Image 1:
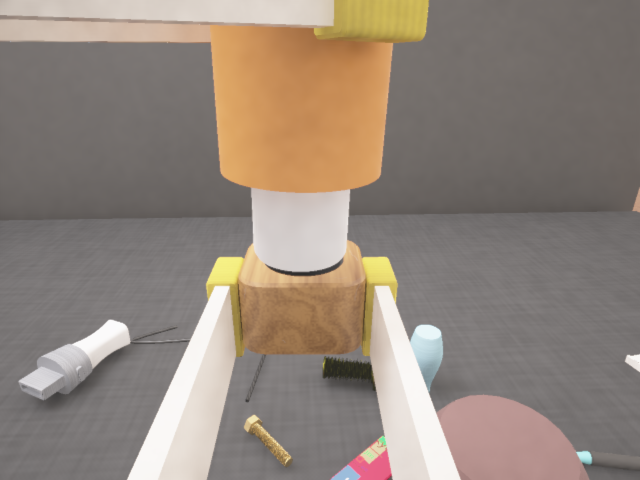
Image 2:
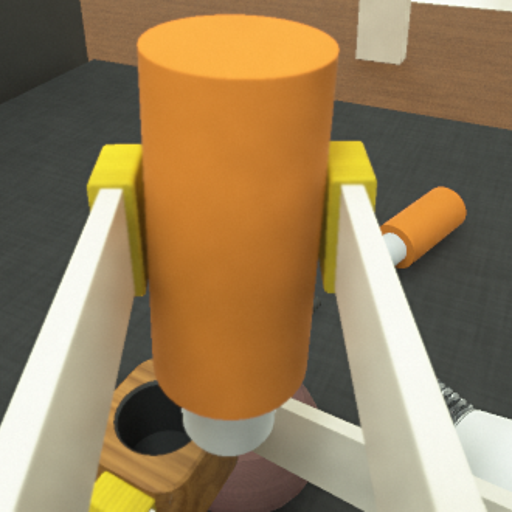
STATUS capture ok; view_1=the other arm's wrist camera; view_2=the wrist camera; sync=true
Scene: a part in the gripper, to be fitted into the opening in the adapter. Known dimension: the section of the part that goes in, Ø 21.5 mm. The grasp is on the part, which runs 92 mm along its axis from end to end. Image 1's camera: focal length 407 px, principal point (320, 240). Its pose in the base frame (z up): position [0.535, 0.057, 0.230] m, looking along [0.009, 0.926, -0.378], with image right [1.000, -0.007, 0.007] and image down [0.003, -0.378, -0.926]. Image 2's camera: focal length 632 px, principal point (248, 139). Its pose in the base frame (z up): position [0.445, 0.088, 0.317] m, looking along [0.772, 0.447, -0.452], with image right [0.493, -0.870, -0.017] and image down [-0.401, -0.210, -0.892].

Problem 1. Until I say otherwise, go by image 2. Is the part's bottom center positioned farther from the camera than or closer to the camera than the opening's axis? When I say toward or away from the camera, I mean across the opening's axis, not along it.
closer

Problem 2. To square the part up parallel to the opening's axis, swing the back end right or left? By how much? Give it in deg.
left, 3°

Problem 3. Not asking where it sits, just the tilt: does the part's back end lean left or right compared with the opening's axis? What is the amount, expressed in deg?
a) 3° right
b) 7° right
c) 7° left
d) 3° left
a

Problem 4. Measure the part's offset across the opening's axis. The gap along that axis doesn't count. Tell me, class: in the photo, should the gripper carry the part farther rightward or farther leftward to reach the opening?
It should carry it farther leftward.
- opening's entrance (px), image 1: (303, 258)
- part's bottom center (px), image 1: (300, 250)
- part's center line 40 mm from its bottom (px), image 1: (302, 65)
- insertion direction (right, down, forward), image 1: [-0.01, 0.92, 0.38]
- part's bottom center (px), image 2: (228, 417)
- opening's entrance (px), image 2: (159, 415)
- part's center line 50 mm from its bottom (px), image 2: (233, 243)
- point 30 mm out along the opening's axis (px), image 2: (150, 327)
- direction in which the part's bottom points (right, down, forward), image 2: [-0.03, 0.89, 0.45]
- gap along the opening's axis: 11.9 mm
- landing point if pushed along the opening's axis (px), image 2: (229, 450)
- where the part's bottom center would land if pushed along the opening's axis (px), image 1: (300, 294)

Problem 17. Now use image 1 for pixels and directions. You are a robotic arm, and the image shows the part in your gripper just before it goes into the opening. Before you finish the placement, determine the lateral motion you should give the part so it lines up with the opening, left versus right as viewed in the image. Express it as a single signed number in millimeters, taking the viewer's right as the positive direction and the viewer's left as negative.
+0.9 mm

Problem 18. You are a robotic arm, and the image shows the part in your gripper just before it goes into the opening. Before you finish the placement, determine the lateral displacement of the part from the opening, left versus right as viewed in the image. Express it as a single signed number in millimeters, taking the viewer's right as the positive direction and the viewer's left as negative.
-0.9 mm
